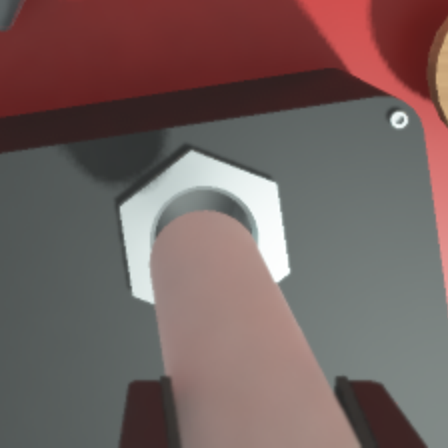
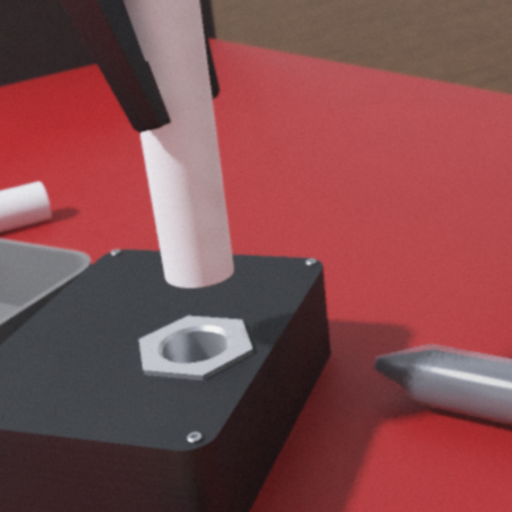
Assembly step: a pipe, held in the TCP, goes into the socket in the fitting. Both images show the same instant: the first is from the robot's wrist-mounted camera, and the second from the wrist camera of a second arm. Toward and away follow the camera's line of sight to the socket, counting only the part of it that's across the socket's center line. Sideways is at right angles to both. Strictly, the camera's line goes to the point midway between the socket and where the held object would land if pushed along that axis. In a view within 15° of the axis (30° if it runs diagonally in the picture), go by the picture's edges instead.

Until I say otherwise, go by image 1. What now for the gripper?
Shift the pipe 1.9 mm right and 5.2 mm to the far side. Then push it straight in.
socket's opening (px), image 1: (204, 239)
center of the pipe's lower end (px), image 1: (205, 265)
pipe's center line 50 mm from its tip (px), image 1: (253, 415)
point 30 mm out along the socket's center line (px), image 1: (230, 299)
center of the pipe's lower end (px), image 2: (199, 272)
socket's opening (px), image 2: (194, 343)
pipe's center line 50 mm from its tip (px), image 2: (175, 111)
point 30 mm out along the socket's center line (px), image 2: (179, 259)
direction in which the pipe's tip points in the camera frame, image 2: [0.07, 0.87, 0.49]
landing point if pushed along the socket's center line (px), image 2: (211, 340)
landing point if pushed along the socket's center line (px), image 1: (187, 221)
